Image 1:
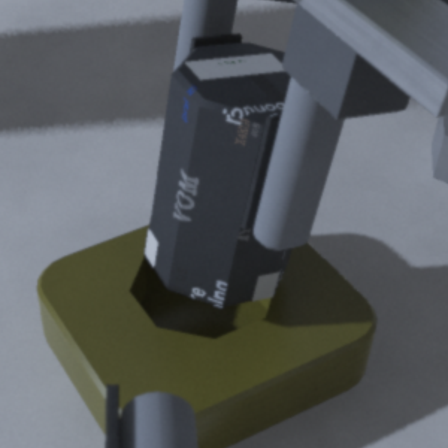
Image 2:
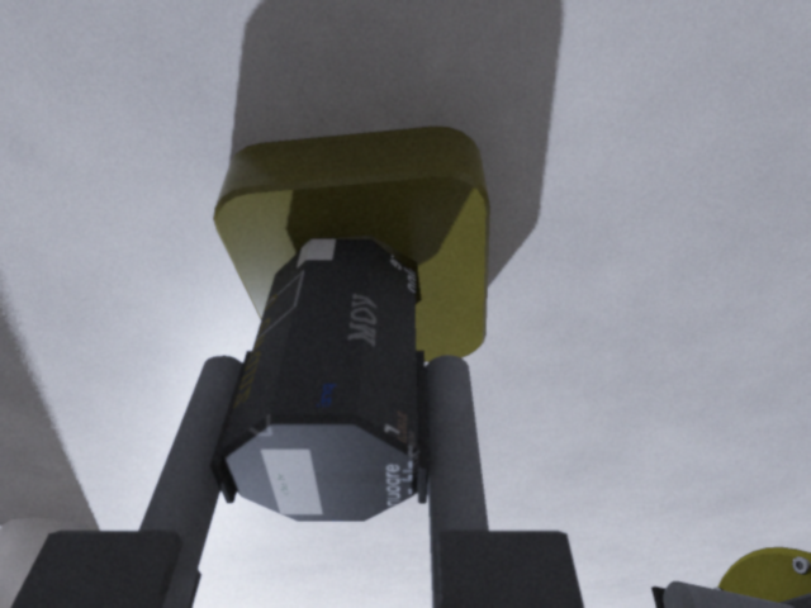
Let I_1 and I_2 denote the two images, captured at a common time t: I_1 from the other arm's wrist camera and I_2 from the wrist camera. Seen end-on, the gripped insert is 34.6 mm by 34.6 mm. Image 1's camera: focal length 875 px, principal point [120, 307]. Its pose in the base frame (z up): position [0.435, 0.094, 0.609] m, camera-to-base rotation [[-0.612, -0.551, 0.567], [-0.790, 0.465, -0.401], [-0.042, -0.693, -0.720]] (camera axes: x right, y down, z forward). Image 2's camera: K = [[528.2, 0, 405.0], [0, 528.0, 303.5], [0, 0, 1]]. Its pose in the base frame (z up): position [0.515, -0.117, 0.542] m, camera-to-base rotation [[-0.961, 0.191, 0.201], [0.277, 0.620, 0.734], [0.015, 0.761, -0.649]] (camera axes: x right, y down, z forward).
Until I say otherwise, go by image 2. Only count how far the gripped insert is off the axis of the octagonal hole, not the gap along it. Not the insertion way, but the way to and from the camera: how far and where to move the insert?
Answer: 4 mm farther from the camera
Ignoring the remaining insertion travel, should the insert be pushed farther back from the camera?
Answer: Yes.
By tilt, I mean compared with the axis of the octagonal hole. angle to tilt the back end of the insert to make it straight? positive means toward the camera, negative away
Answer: -9°
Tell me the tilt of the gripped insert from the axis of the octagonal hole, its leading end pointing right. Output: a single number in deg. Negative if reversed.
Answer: +2
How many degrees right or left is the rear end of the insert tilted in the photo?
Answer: 2° left.
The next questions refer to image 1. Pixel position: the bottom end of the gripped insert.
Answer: [215, 263]
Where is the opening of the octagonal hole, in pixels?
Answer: [202, 284]
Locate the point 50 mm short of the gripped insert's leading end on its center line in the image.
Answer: [253, 89]
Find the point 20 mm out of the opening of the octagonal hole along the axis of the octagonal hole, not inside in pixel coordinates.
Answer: [205, 226]
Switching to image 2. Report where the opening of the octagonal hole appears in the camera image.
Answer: [352, 287]
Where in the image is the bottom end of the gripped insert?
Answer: [347, 292]
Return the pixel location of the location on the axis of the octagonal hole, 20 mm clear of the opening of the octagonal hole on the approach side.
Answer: [348, 347]
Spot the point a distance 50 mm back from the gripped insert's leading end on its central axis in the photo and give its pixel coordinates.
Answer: [324, 463]
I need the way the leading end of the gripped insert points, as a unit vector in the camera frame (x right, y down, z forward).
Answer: [0.00, -0.65, 0.76]
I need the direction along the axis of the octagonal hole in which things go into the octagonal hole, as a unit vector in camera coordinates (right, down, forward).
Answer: [-0.02, -0.76, 0.65]
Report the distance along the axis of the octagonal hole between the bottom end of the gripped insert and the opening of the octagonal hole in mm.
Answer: 5 mm
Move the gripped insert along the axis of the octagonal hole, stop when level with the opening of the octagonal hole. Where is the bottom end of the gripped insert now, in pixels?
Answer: [348, 277]
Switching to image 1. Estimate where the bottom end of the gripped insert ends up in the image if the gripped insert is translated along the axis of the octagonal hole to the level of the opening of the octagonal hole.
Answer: [214, 278]
